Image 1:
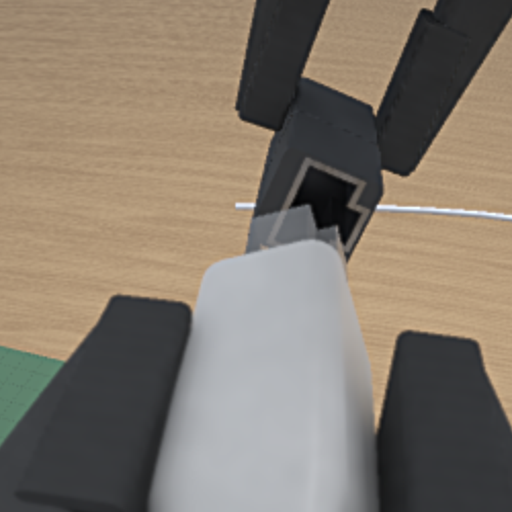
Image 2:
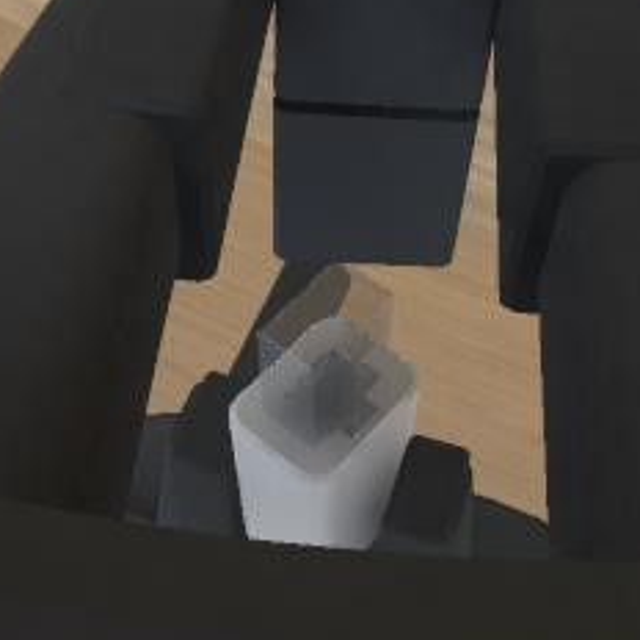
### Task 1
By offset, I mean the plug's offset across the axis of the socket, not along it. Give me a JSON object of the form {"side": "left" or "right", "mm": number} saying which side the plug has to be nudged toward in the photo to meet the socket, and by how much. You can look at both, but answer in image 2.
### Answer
{"side": "right", "mm": 2}

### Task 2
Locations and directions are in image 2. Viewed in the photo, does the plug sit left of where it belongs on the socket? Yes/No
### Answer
Yes

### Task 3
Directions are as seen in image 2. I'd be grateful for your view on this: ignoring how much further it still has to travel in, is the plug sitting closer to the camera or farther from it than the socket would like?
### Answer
closer

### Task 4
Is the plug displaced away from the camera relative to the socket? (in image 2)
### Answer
No
